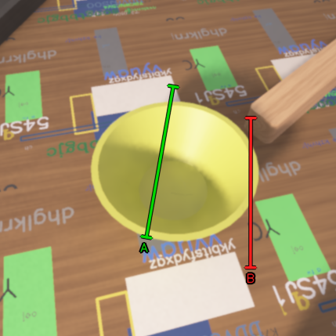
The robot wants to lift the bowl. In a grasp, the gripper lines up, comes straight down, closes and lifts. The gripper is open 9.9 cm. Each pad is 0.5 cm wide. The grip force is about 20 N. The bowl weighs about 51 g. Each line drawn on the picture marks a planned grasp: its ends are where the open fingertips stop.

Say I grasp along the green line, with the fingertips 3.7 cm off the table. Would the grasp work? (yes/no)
no
